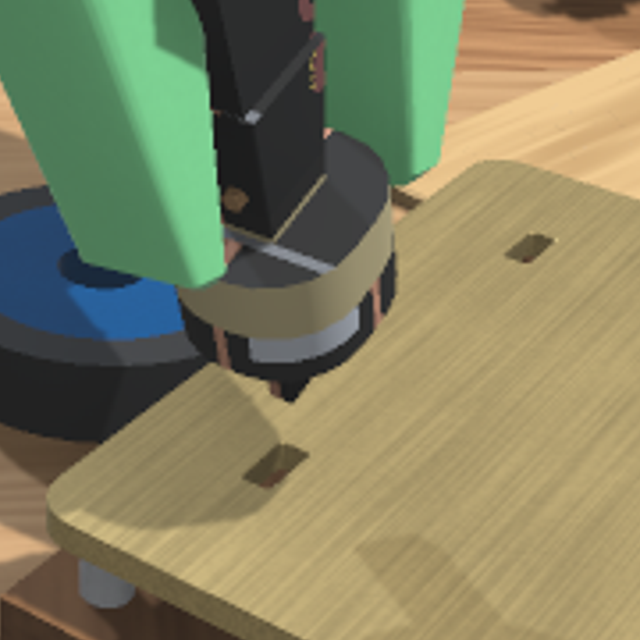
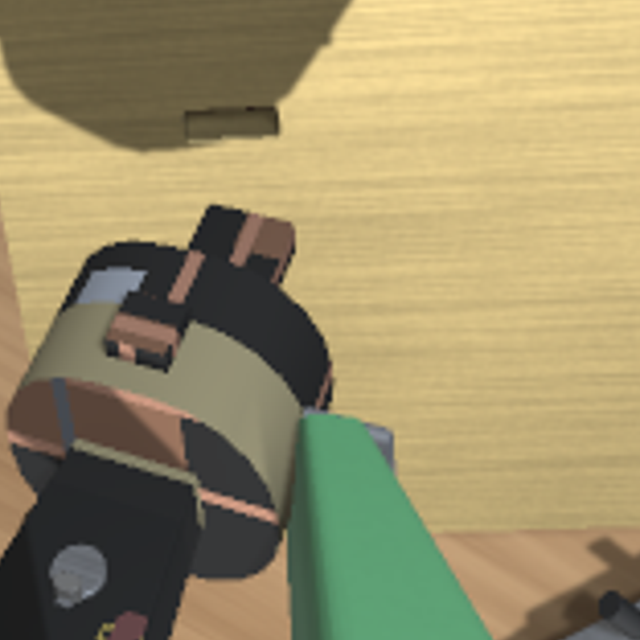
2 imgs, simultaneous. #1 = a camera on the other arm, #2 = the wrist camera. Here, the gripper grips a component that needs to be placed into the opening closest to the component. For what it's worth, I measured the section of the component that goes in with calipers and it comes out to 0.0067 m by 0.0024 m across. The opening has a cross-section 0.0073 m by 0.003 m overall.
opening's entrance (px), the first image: x=276, y=465
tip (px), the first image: x=300, y=375
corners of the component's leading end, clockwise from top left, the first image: x=307, y=344, x=331, y=353, x=292, y=406, x=269, y=396
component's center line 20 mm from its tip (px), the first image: x=277, y=217
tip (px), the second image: x=252, y=224
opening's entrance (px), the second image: x=231, y=124
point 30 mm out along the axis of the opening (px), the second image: x=239, y=473
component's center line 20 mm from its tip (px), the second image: x=149, y=456
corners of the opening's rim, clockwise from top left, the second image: x=182, y=112, x=277, y=107, x=280, y=136, x=185, y=141
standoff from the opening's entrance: 9 mm
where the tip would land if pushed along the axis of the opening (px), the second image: x=249, y=130
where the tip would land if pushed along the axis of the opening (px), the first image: x=290, y=461
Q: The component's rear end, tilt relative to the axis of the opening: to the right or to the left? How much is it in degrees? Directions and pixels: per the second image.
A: 21° left
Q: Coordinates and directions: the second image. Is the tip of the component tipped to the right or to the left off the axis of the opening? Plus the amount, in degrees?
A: 21° right
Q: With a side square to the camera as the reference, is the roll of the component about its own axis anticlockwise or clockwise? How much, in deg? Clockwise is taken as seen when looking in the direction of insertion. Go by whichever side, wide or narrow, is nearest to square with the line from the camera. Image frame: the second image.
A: 21° anticlockwise
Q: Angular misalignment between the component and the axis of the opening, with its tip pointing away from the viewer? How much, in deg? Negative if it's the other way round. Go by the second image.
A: -1
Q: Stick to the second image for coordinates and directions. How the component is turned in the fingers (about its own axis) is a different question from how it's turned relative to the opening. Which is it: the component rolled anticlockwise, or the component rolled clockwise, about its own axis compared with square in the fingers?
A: anticlockwise
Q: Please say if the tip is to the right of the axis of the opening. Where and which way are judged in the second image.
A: yes
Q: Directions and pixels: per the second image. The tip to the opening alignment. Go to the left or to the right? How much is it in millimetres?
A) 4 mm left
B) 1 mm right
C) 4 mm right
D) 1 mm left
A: D
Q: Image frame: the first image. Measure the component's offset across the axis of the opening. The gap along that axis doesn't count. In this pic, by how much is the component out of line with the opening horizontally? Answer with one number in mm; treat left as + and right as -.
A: -1 mm
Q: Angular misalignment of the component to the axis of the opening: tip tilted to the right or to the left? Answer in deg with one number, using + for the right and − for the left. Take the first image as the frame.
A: 9
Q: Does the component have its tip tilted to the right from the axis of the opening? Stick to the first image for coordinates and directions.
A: yes
